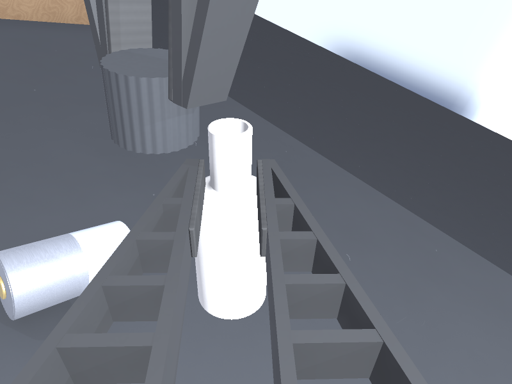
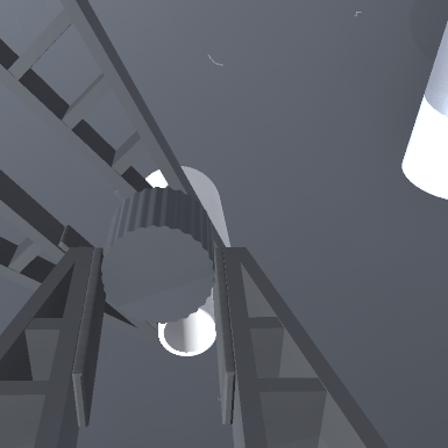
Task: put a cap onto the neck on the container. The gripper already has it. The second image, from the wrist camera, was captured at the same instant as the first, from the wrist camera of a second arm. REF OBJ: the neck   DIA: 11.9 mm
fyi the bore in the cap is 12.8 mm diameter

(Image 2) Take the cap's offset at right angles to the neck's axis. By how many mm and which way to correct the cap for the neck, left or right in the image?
3.7 mm right

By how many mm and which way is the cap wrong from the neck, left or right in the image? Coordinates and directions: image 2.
3.7 mm left

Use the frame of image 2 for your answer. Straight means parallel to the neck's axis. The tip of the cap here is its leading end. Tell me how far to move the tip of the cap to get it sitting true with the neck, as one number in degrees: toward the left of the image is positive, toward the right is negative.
3°

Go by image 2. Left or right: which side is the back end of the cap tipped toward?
Left

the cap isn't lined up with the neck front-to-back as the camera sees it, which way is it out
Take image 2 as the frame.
forward, toward the camera

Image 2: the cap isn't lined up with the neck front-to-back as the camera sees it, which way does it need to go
back, away from the camera
